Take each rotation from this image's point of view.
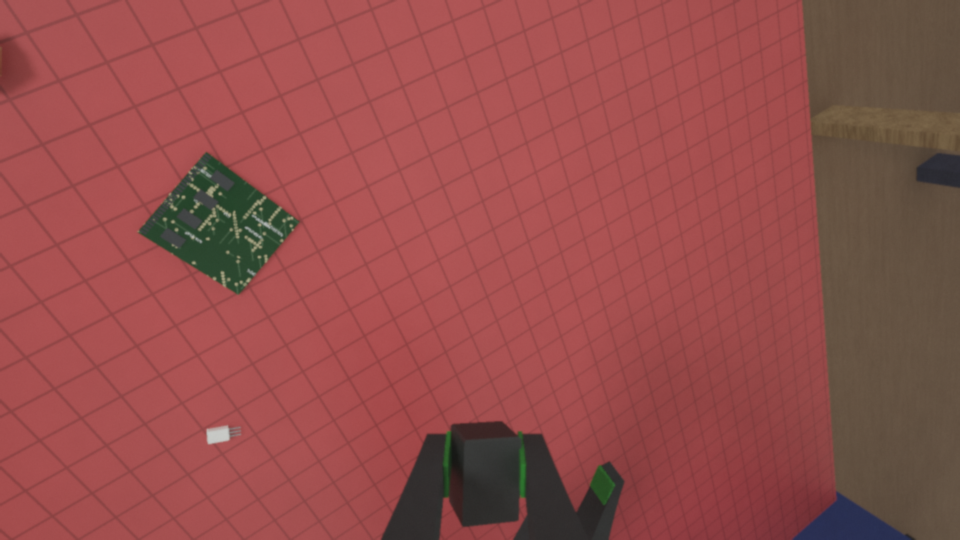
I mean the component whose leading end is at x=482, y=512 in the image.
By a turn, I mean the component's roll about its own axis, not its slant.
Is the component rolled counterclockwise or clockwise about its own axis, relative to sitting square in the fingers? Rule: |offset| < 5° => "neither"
counterclockwise
